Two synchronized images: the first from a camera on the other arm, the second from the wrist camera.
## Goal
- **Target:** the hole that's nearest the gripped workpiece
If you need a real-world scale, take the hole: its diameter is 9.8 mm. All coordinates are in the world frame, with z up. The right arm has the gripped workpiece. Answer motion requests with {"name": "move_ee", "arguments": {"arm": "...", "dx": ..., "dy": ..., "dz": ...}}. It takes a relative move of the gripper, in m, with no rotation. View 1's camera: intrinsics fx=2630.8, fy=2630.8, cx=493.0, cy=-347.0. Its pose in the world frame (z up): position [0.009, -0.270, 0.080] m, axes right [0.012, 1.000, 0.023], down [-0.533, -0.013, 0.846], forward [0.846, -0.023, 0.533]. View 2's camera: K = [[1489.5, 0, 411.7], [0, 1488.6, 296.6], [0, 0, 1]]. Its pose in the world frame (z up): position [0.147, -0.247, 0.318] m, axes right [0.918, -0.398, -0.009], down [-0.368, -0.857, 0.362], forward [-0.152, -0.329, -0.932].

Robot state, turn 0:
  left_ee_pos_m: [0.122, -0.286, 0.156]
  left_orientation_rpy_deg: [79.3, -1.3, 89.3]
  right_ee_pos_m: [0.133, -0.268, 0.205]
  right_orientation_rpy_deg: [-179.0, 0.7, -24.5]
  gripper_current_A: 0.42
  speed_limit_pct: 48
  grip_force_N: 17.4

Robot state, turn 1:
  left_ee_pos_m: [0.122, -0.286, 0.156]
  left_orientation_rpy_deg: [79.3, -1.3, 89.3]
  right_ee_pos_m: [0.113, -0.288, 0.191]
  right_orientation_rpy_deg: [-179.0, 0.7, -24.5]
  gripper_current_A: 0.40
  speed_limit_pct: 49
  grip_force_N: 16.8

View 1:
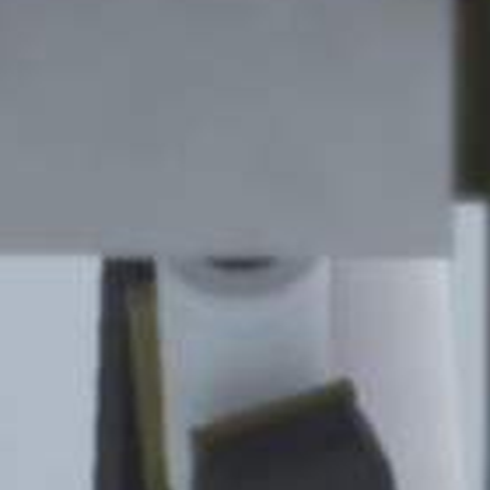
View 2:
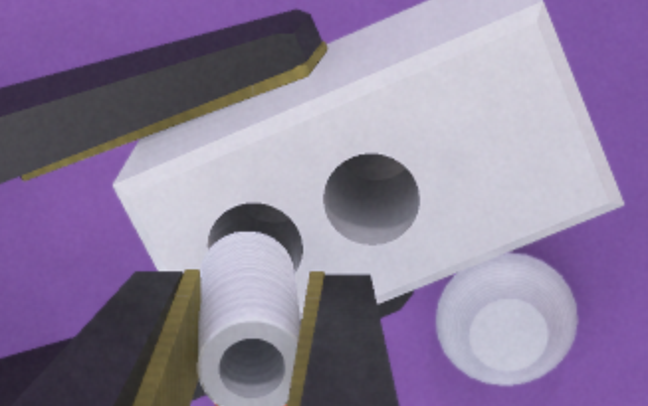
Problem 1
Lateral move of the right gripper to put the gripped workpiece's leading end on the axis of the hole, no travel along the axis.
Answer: {"name": "move_ee", "arguments": {"arm": "right", "dx": 0.000, "dy": 0.000, "dz": 0.000}}
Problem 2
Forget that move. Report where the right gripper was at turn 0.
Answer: [0.133, -0.268, 0.205]
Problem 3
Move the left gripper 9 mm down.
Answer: {"name": "move_ee", "arguments": {"arm": "left", "dx": 0.000, "dy": 0.000, "dz": -0.009}}
